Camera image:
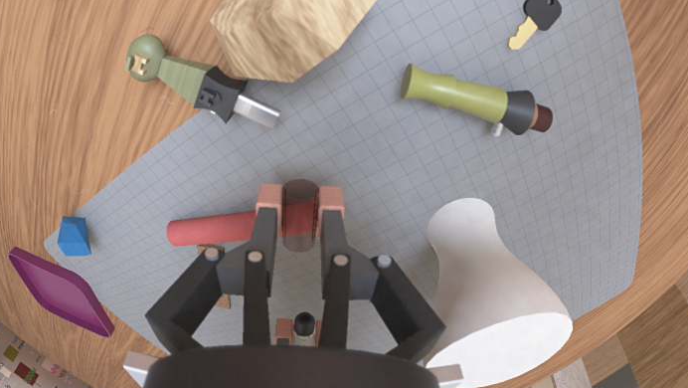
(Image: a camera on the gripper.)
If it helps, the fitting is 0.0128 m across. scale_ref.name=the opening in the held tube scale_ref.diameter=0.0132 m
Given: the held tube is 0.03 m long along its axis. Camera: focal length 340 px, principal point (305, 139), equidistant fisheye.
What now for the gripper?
Shift the held tube 5.7 mm to the right. Then push it straight on.
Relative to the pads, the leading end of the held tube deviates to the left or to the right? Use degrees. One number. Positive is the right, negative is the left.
0
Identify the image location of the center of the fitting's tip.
(305, 318)
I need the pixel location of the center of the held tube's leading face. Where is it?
(298, 240)
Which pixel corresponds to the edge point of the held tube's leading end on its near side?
(297, 252)
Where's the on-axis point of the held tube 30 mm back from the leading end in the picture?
(300, 190)
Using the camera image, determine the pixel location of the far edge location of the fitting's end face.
(305, 312)
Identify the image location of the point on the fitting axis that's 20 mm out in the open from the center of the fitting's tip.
(306, 300)
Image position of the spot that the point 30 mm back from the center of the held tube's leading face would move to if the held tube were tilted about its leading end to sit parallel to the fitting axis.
(300, 190)
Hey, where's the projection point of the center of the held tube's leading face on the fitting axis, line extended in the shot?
(310, 241)
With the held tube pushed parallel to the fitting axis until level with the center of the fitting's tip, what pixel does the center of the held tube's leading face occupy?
(295, 318)
